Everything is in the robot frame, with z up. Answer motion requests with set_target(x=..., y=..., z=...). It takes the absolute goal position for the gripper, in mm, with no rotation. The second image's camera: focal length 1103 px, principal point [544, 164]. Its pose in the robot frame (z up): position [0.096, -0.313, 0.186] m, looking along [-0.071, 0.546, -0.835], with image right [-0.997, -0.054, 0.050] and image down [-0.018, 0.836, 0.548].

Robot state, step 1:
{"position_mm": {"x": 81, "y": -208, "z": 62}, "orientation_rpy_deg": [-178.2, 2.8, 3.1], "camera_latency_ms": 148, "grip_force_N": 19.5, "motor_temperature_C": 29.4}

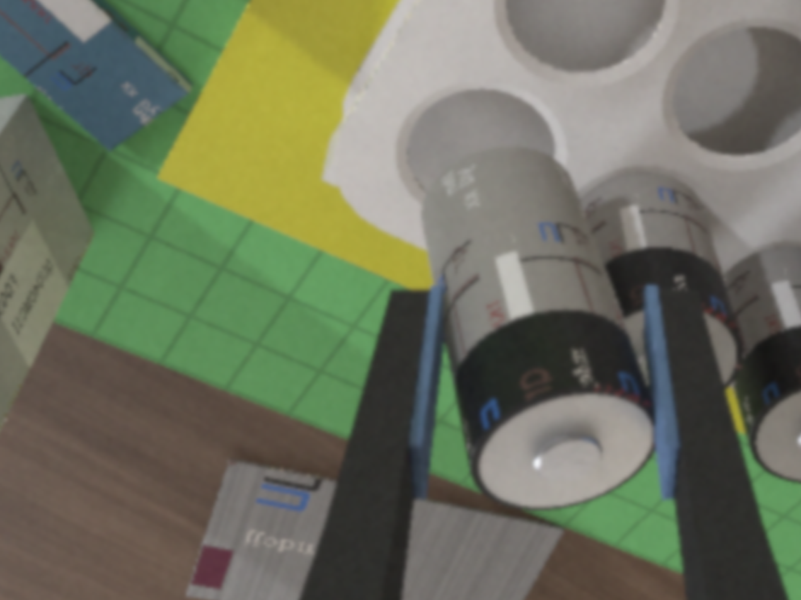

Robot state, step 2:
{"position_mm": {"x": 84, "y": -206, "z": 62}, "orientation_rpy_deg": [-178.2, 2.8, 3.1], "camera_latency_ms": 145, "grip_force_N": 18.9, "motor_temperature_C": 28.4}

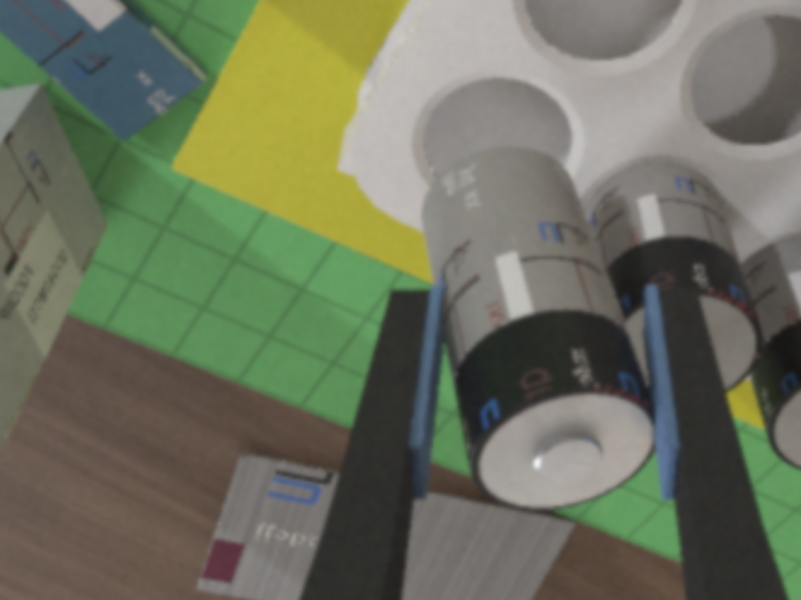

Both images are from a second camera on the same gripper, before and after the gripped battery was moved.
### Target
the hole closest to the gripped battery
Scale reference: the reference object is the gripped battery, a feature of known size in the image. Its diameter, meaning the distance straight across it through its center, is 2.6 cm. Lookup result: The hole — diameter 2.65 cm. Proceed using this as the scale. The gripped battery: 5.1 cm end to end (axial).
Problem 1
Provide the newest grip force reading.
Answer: 18.9 N
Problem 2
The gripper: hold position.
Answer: set_target(x=84, y=-206, z=62)
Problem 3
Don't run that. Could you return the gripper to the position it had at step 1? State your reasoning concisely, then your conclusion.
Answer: Now at {"x": 84, "y": -206, "z": 62}
Move by {"x": -3, "y": -2, "z": 0}
x: 84 - 3 = 81
y: -206 - 2 = -208
z: 62 + 0 = 62
=> set_target(x=81, y=-208, z=62)
